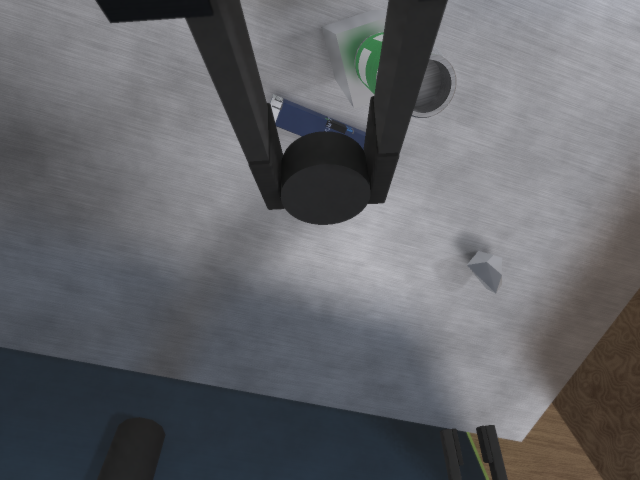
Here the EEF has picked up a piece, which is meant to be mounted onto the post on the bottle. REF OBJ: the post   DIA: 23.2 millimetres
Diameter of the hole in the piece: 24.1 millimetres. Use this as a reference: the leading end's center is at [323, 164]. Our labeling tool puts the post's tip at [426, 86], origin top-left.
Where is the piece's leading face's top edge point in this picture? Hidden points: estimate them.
[325, 130]

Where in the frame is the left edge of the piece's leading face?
[281, 164]

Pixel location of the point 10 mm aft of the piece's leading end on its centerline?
[325, 187]

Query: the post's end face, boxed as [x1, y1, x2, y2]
[396, 55, 455, 117]

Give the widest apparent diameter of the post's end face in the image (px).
65 px

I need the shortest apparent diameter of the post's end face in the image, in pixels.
56 px

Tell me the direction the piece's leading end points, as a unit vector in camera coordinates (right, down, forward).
[-0.03, -0.81, 0.58]

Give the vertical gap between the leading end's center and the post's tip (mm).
36.0 mm

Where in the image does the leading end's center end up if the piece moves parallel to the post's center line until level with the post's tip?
[317, 136]

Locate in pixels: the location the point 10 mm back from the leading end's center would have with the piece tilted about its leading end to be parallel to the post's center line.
[326, 174]

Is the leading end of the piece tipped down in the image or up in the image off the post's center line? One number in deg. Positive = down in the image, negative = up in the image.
-26

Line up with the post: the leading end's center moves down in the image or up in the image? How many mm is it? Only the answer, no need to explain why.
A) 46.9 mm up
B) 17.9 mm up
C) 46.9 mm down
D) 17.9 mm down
B

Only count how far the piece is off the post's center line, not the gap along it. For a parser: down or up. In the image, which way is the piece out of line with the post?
down
